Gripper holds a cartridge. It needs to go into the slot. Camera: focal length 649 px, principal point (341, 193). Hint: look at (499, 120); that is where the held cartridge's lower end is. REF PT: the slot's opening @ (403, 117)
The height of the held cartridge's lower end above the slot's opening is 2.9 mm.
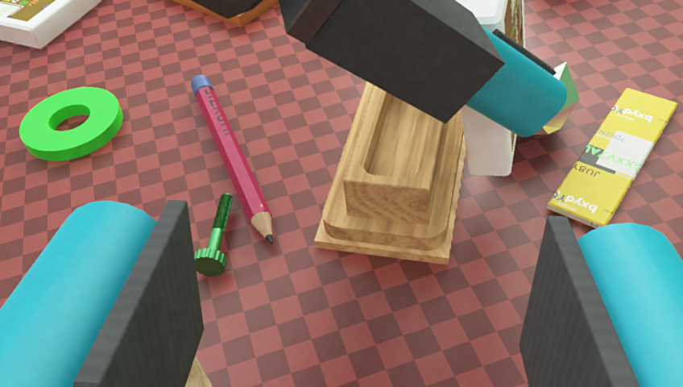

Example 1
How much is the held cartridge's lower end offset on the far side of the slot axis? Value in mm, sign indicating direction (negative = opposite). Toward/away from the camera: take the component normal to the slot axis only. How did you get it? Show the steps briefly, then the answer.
Lower end at (499, 120), slot at (403, 117)
Gap along the axis ≈ 2.9 mm
Pushed straight in, it lands at (498, 126)
Its miss has a component of 6.9 px closer to the camera
Scale that way ≈ 1.77 px/mm
Offset = 6.9 / 1.77 = 3.9 mm
Final answer: -3.9
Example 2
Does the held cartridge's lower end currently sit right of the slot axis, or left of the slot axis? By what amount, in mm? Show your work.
Lower end at (499, 120), slot at (403, 117)
Gap along the axis ≈ 2.9 mm
Pushed straight in, it lands at (498, 126)
Its miss has a component of 95.6 px right
Scale that way ≈ 2.75 px/mm
Offset = 95.6 / 2.75 = 34.8 mm
Final answer: right, 34.8 mm
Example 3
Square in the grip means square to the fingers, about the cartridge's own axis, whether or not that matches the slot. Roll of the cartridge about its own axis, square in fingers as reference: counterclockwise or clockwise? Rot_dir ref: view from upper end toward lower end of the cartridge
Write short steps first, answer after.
Across its lower end, its midline runs from (483, 120) to (514, 120)
Square in the fingers, that would run from (484, 125) to (513, 115)
So it's rolled about 27° clockwise
Final answer: clockwise
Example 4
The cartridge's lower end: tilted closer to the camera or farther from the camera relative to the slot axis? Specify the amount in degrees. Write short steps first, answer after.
If it were straight, the cartridge would be seen about 50° from end-on
It's seen about 46° from end-on
Its upper end leans 50 - 46 = 4° closer to the camera, so its lower end points farther from the camera
Final answer: farther, 4°
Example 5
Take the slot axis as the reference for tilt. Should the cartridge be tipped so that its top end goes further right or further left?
right
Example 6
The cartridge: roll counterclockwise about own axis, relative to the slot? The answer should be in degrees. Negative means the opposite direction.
-3
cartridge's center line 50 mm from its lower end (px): (489, 0)
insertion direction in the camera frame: [0.09, 0.69, 0.72]
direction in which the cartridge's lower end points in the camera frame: [0.23, 0.64, 0.73]
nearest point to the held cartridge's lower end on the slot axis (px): (402, 111)
